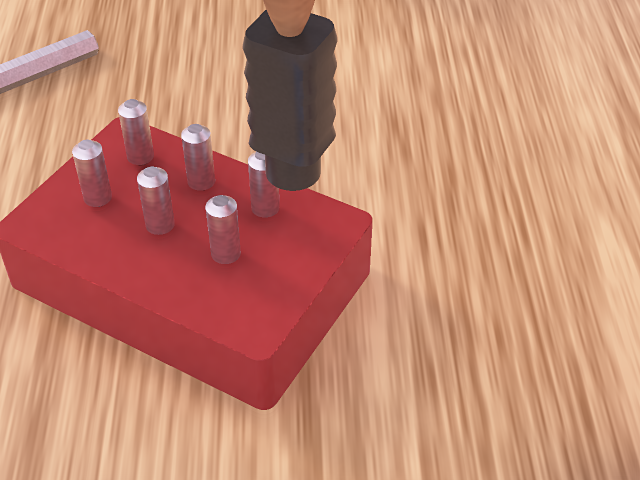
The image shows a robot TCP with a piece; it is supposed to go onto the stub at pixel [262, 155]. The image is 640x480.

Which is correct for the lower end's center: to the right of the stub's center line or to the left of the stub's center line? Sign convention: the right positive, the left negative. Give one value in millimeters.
6.0
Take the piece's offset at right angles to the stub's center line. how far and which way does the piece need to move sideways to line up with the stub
6.0 mm left
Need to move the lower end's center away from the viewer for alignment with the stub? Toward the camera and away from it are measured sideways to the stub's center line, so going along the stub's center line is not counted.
yes
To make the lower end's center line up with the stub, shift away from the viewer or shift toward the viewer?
away
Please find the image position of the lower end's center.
(293, 172)
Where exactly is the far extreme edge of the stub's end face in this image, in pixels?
(262, 149)
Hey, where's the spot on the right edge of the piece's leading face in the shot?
(320, 171)
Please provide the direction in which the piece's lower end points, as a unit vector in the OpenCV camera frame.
[0.00, 0.69, 0.73]
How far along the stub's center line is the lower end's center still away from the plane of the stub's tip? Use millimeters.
7.6 mm
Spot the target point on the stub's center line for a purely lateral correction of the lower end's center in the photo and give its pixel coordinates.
(260, 126)
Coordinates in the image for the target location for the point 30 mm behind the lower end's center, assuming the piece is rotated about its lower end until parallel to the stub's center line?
(289, 43)
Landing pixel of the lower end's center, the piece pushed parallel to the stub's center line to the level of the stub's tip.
(294, 201)
